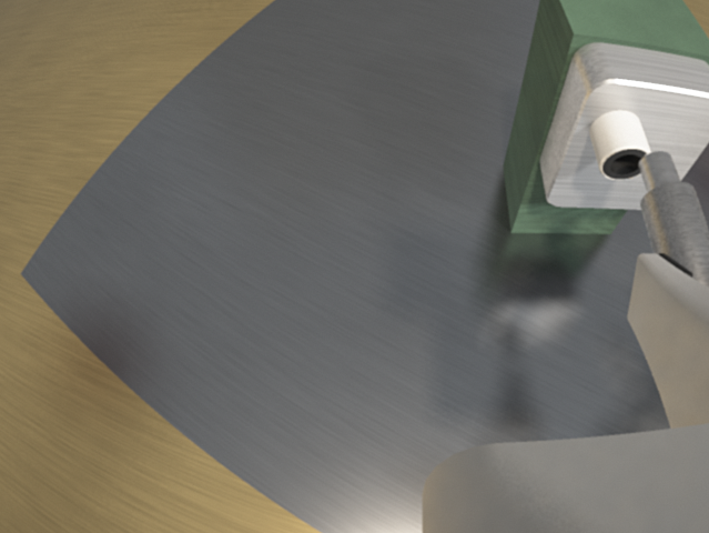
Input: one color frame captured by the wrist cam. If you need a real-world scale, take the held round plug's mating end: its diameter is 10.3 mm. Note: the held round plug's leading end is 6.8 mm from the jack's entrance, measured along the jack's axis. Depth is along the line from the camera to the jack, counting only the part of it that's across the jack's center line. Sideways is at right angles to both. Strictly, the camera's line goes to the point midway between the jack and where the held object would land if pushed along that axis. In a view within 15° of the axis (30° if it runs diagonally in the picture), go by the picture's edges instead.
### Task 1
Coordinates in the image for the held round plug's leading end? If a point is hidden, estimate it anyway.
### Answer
(653, 158)

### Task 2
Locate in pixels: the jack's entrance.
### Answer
(626, 164)

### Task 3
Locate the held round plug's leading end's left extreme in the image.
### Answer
(642, 161)

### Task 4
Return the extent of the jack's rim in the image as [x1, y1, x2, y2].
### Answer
[610, 154, 642, 174]

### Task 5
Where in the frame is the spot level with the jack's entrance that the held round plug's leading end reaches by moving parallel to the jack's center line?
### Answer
(647, 140)

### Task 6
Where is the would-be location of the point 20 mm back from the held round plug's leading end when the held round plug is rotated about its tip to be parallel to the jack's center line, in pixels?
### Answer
(672, 217)

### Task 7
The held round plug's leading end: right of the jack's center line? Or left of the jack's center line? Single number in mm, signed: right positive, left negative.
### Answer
9

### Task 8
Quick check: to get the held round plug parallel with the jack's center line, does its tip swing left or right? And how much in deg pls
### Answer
1 degree right

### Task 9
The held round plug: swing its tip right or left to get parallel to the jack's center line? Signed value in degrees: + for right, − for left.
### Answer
1

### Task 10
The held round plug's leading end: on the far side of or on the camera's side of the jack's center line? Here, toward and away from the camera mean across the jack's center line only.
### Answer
camera's side
